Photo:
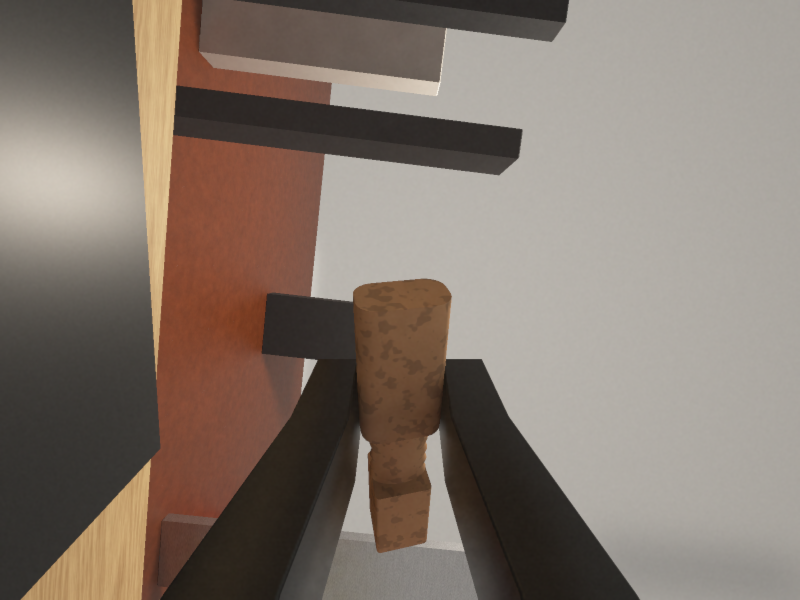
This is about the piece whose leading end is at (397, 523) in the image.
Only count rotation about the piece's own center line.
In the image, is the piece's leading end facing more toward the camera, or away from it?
away

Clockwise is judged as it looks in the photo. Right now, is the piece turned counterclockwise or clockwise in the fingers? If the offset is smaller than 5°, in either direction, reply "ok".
counterclockwise

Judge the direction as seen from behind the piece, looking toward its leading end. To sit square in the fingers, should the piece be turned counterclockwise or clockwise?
clockwise

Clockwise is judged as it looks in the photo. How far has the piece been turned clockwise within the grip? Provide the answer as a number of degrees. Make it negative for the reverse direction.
-13
